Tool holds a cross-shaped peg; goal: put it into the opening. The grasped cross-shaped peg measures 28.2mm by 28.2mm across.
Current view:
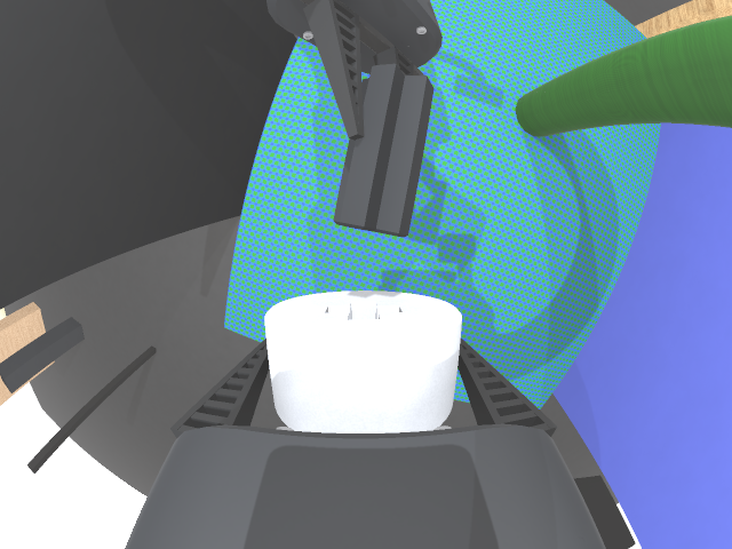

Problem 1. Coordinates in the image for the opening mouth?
[363, 309]
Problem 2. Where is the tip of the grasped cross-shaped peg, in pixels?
[369, 230]
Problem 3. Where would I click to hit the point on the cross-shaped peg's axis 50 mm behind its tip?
[392, 111]
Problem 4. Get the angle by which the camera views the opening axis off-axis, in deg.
76°
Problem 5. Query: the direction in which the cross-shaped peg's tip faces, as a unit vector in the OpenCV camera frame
[-0.19, 0.97, 0.16]
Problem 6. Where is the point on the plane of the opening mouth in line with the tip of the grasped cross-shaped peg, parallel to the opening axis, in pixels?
[369, 307]
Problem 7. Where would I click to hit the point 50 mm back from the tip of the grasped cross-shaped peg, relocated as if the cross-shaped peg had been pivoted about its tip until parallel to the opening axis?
[369, 111]
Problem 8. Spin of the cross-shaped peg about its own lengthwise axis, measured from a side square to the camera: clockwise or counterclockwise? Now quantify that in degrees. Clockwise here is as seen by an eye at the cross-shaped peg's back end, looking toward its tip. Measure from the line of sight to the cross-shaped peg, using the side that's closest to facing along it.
Clockwise, 27°
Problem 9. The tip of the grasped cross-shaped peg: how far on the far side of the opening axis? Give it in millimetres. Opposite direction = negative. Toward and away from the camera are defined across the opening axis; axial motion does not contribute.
2.1
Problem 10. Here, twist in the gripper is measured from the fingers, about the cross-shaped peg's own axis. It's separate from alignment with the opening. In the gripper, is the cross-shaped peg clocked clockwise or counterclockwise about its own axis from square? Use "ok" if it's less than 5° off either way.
Counterclockwise
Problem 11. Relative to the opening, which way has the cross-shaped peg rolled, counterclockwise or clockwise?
Clockwise
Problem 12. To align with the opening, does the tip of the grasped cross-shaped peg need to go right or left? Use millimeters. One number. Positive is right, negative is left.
-2.3
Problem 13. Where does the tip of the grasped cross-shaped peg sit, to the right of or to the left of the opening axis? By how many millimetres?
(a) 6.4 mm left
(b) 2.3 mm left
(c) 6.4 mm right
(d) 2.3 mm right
d
